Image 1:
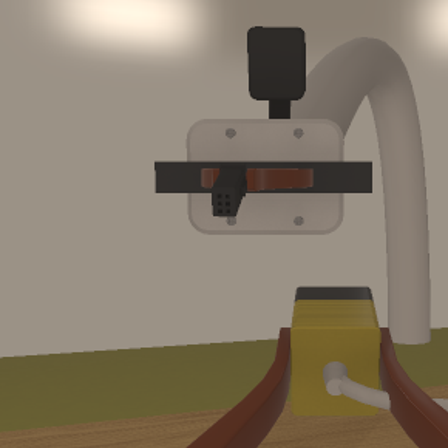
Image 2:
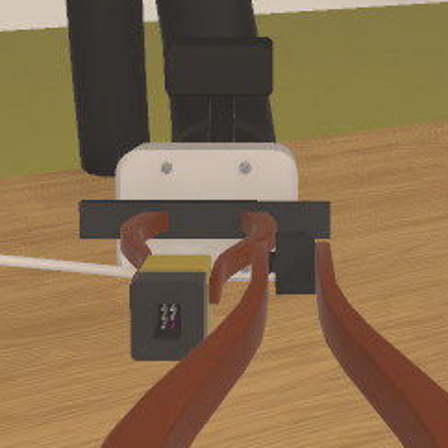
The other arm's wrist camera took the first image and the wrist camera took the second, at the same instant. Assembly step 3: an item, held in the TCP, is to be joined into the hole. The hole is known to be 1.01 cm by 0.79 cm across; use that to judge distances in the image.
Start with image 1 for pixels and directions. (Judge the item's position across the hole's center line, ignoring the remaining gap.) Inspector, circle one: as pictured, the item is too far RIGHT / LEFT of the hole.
Left

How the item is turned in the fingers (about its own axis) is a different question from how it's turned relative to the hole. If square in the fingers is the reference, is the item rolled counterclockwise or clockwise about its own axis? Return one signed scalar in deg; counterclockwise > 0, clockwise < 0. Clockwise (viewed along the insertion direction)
1.4

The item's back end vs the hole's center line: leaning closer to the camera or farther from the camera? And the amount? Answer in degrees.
Closer, 9.1°

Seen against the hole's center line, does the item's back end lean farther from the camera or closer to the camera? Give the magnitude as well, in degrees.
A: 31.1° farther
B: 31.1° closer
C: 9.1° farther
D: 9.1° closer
D

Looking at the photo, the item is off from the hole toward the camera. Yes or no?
Yes

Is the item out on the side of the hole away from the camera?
No

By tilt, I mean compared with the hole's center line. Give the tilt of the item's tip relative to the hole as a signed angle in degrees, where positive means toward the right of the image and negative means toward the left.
+3.1°

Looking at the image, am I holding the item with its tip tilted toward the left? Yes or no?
No
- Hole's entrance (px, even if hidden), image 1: (333, 324)
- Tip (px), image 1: (223, 202)
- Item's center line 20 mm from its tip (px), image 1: (233, 180)
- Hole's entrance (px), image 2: (166, 321)
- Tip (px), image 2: (291, 252)
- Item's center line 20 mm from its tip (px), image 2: (294, 265)
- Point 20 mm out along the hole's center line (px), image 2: (153, 354)
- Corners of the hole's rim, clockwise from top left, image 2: (152, 304), (180, 304), (181, 339), (152, 339)
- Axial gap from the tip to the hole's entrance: 27 mm
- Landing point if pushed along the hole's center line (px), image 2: (288, 222)
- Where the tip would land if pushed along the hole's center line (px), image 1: (205, 225)

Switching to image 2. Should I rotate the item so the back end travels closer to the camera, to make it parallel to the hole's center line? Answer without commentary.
No

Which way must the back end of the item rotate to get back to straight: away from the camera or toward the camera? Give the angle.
Away from the camera, 9.4°
